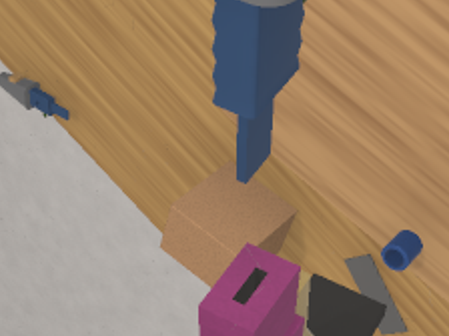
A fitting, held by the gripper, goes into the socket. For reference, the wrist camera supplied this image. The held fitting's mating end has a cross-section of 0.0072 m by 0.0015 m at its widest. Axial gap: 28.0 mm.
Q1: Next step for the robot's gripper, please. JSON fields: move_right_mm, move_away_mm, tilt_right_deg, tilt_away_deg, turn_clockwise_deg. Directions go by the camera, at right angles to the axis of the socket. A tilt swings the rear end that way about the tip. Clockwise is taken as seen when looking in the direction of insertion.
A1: {"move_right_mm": 0.2, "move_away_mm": 0.4, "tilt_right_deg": 0, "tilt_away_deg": 0, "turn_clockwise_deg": 0}

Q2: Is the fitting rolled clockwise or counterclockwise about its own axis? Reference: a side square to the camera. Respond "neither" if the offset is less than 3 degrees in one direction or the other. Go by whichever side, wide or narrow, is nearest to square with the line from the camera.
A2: Clockwise

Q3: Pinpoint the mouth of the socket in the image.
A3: (250, 285)

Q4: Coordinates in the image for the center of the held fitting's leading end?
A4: (253, 167)

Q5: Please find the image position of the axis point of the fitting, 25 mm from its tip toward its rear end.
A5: (260, 13)

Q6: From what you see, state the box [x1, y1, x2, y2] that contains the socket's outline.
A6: [231, 267, 268, 305]

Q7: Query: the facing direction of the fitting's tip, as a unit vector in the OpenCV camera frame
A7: [-0.02, 0.57, 0.82]

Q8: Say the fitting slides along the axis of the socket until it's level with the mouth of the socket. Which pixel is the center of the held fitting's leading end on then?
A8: (249, 287)

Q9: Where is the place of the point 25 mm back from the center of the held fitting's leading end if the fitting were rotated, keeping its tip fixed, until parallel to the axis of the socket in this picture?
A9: (259, 13)
